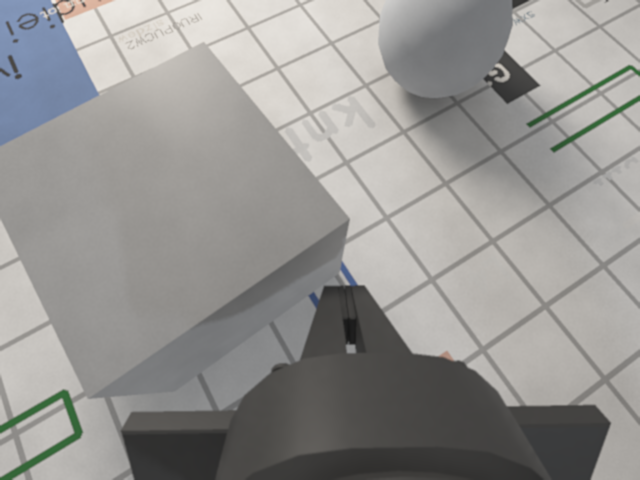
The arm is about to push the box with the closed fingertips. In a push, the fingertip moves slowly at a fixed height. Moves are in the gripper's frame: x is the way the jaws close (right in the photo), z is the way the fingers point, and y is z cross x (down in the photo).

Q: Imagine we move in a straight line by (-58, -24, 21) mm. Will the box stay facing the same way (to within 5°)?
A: Yes.
